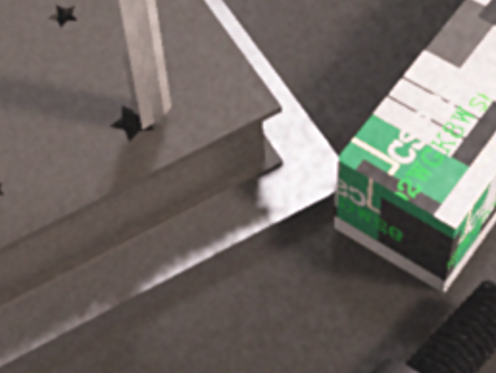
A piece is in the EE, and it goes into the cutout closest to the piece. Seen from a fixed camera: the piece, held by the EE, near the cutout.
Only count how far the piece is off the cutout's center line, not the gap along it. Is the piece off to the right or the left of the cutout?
It's off to the right.

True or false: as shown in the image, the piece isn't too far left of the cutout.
True

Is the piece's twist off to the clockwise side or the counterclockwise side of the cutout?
clockwise

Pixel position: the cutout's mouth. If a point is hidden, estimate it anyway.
[133, 121]

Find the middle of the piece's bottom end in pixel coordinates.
[152, 114]

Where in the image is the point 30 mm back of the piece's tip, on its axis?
[136, 18]

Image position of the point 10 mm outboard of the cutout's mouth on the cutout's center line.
[127, 93]

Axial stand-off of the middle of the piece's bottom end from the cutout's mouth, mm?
2 mm

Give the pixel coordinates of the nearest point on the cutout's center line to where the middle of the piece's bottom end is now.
[132, 116]

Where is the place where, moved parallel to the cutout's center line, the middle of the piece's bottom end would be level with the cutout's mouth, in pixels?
[153, 120]

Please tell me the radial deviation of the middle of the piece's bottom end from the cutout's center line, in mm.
4 mm
